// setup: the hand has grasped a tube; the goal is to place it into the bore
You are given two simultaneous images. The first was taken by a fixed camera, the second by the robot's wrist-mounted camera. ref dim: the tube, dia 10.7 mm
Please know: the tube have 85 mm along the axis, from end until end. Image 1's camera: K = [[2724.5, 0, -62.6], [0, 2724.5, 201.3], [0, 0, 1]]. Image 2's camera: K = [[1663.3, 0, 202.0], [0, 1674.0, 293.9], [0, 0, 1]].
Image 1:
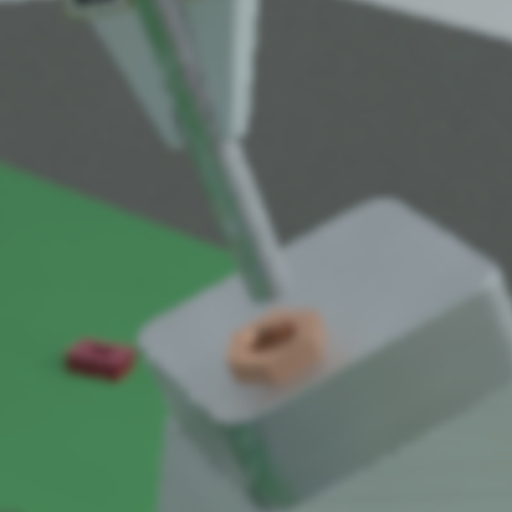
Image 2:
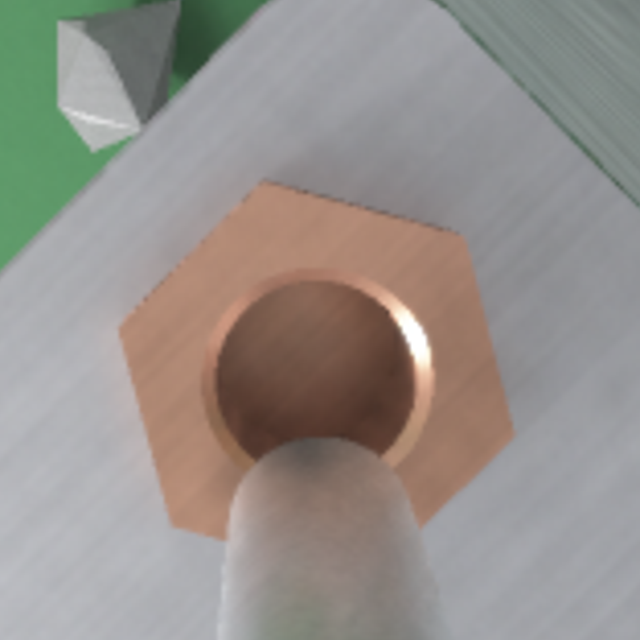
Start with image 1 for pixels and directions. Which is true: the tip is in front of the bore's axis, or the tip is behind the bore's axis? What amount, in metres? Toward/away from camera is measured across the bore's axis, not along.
0.0061 m behind
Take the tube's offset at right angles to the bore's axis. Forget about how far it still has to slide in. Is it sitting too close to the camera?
No
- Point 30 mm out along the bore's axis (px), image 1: (224, 230)
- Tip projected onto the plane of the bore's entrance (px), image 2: (314, 499)
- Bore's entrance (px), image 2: (316, 383)
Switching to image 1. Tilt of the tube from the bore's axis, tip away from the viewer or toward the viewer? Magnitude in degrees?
1 degree toward
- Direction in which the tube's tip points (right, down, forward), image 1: [0.37, 0.86, 0.35]
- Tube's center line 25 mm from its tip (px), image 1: (235, 202)
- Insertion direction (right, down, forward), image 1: [0.41, 0.84, 0.36]
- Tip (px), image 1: (270, 292)
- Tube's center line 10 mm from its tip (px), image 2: (326, 580)
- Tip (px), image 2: (321, 527)
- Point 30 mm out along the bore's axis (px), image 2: (351, 484)
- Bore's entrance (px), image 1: (271, 335)
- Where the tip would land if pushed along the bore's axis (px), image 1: (282, 318)
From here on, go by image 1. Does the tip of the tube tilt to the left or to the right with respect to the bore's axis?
Left
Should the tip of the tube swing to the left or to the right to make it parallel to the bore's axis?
Right
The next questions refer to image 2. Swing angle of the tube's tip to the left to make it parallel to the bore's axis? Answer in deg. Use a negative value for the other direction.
1
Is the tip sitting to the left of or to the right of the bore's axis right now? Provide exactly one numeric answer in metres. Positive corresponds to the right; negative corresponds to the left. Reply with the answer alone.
-0.0001
